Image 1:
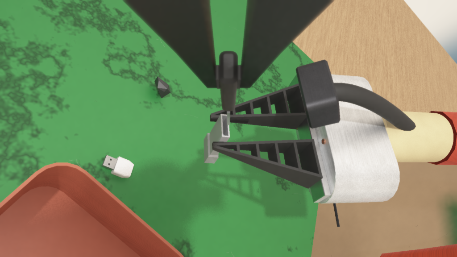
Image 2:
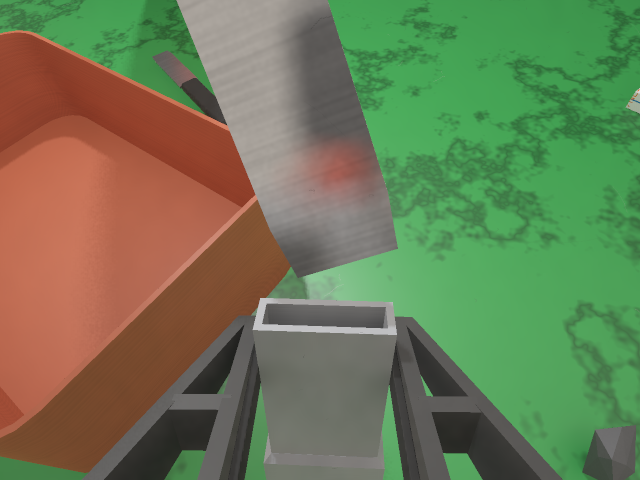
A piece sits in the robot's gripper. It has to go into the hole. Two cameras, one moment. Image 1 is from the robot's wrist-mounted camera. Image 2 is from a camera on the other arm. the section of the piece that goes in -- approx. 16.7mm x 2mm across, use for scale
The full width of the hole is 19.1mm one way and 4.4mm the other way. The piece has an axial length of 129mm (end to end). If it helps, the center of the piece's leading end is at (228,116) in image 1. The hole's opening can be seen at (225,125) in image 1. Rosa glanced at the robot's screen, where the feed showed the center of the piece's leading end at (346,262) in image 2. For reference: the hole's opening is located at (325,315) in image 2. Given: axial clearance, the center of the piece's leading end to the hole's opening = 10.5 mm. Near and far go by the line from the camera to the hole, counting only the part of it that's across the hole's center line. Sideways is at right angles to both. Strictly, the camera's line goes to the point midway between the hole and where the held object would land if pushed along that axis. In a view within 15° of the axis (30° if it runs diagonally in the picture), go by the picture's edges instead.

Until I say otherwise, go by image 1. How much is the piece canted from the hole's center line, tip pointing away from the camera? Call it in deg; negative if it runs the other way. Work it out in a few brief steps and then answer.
Tip at (228,116)
50 mm back along its center line: (228,103)
If it were straight, that would be at (250,80)
The difference has a component of 25.9 px nearer to the camera
At about 1.14 px/mm, that's 25.9 / 1.14 = 22.7 mm
Its rear end leans asin(22.7 / 50) = 27° that way, so its tip points further from the camera
Answer: 27

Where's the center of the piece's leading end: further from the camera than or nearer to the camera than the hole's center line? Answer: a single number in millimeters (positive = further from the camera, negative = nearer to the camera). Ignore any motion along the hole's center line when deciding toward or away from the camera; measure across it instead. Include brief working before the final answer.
Image 1: tip at (228,116), hole at (225,125)
Image 2: tip at (346,262), hole at (325,315)
Let g be the gap along the axis, d the offset away from image 1's camera, and s the offset to the right in image 1
s ≈ -1.8 mm
In image 1 it looks 7.8 mm out along the axis: 0.56 g + 0.83 d = 7.8
In image 2 it looks 7.4 mm out along the axis: 0.68 g - 0.39 d - 0.61 s = 7.4
Solving: g = 10.6 mm, d = 2.3 mm
Answer: 2.3

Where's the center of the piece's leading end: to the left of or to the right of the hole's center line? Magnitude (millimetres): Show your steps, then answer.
Tip at (228,116), hole at (225,125)
Gap along the axis ≈ 10.5 mm
Pushed straight in, it lands at (224,122)
Its miss has a component of 2.2 px to the left
Scale that way ≈ 1.2 px/mm
Offset = 2.2 / 1.2 = 1.8 mm
Answer: 1.8 mm left

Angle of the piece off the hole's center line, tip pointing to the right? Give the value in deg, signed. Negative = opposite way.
5
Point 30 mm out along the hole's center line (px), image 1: (236,106)
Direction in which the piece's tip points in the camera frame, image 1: [0.00, 0.13, 0.99]
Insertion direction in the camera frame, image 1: [-0.31, 0.46, 0.83]
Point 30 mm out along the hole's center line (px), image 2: (326,129)
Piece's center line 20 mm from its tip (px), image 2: (296,123)
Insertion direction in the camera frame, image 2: [0.00, 0.81, 0.59]
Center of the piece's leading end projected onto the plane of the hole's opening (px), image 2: (344,314)
